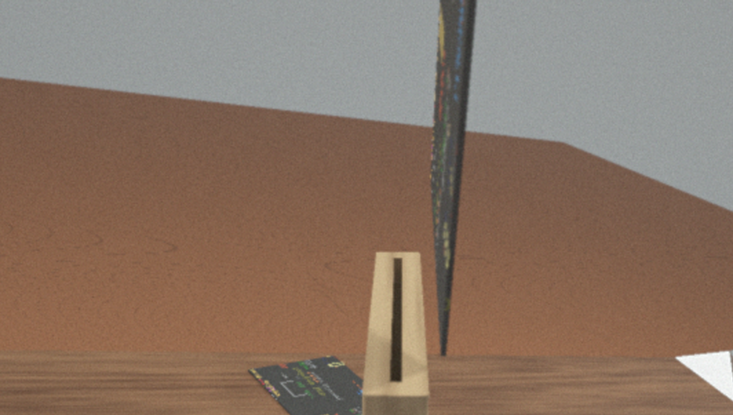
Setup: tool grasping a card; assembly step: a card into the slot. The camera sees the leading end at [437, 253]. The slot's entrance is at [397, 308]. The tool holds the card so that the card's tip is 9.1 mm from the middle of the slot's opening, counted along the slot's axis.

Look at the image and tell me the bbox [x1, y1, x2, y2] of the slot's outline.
[389, 258, 402, 380]
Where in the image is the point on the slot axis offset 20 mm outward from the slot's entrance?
[398, 200]
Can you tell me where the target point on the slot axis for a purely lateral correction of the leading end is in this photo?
[397, 260]
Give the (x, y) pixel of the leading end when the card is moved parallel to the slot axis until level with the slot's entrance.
[435, 300]
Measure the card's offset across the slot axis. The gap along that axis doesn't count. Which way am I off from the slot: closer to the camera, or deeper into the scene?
Deeper into the scene.
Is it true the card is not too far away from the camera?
No
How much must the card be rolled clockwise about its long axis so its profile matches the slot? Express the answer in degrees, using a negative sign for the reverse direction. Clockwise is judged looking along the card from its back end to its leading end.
0
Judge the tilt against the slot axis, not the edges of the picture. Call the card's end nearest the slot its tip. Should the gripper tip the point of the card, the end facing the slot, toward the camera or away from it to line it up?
Toward the camera
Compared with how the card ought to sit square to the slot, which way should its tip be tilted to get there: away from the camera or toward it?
Toward it
